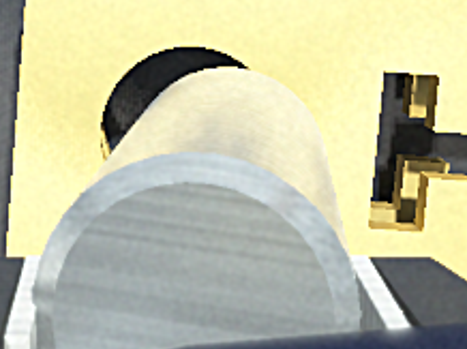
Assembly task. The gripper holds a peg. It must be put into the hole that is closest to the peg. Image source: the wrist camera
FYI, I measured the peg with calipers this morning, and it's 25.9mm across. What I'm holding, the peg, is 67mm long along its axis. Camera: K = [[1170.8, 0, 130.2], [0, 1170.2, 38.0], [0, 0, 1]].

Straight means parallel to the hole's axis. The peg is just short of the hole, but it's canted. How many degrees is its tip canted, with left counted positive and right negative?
-7°

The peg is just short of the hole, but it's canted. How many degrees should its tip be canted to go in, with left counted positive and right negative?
+7°

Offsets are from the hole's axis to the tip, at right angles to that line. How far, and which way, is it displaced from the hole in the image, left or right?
3.9 mm right
